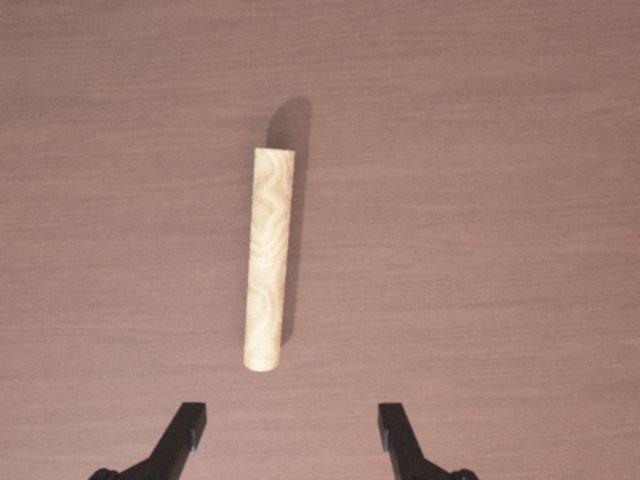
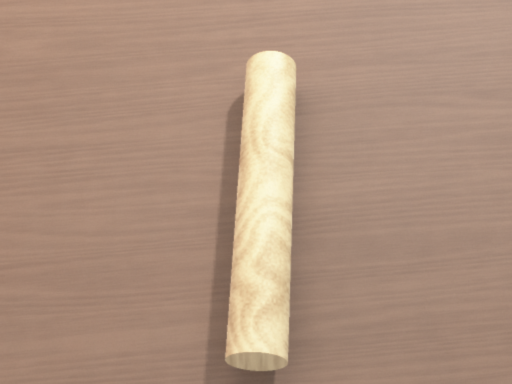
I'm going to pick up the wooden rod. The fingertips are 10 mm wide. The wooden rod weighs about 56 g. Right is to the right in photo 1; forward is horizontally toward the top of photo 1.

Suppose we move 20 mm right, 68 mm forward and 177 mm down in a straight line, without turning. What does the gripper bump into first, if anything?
The wooden rod
